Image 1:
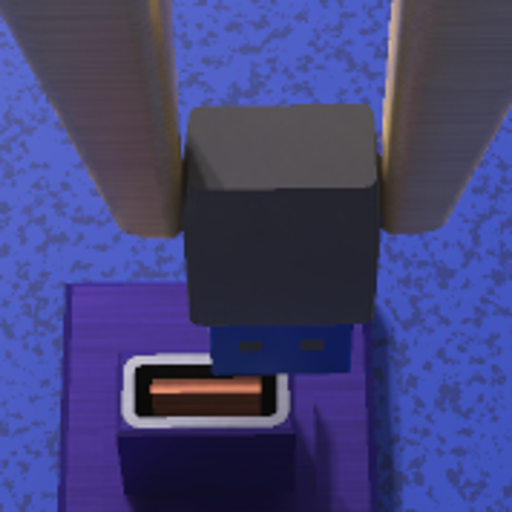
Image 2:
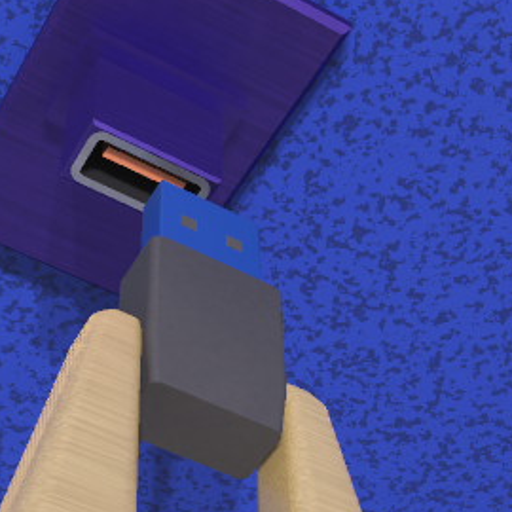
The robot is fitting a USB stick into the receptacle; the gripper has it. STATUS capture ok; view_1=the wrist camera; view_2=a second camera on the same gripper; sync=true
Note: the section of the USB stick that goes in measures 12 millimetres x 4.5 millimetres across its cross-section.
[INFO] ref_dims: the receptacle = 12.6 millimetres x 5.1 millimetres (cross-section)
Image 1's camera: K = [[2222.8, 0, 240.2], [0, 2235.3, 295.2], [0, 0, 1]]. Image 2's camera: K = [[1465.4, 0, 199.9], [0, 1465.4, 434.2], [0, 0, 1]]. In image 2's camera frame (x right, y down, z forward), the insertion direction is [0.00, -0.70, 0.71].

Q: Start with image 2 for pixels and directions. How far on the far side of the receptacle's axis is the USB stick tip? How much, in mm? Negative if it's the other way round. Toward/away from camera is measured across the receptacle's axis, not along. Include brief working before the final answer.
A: Image 2: tip at x=201, y=216, receptacle at x=140, y=180
Image 1: tip at x=280, y=352, receptacle at x=205, y=390
Let g be the gap along the axis, d the offset away from image 2's camera, and s the offset to the right in image 2
s ≈ 6.6 mm
In image 2 it looks 3.4 mm out along the axis: 0.57 g + 0.82 d - 0.03 s = 3.4
In image 1 it looks 2.9 mm out along the axis: 0.44 g - 0.82 d + 0.37 s = 2.9
Solving: g = 4.0 mm, d = 1.6 mm
Final answer: 1.6

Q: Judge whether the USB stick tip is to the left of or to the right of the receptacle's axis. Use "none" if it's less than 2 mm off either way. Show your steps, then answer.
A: Tip at x=201, y=216, receptacle at x=140, y=180
Gap along the axis ≈ 4.0 mm
Pushed straight in, it lands at x=201, y=194
Its miss has a component of 60.8 px to the right
Scale that way ≈ 9.19 px/mm
Offset = 60.8 / 9.19 = 6.6 mm
Final answer: Right

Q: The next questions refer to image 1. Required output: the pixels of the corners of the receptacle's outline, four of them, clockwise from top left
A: x=134, y=365, x=276, y=363, x=277, y=416, x=133, y=417

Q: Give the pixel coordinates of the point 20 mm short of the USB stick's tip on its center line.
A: x=281, y=236

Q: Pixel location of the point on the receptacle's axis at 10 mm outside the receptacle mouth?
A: x=202, y=337

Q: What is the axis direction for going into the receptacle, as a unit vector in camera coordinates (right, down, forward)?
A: [0.01, 0.48, 0.88]

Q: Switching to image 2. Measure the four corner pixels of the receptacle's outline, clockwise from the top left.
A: x=99, y=138, x=202, y=187, x=180, y=220, x=78, y=173

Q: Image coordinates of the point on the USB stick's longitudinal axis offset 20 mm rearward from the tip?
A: x=200, y=337

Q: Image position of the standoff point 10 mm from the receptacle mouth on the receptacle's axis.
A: x=137, y=235

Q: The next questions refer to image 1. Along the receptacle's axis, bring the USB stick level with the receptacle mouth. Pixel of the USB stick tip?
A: x=280, y=373
